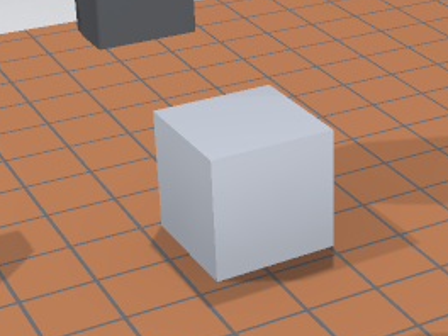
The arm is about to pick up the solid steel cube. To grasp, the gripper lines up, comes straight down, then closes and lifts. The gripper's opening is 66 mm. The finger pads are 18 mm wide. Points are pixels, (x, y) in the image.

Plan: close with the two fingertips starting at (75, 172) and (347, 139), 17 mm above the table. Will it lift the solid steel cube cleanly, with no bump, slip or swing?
Yes.
